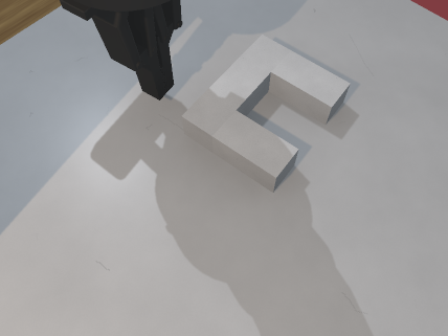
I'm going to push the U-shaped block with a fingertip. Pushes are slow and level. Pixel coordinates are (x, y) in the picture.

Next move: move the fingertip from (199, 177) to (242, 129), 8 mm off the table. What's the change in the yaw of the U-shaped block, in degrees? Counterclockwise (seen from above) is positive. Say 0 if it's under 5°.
0
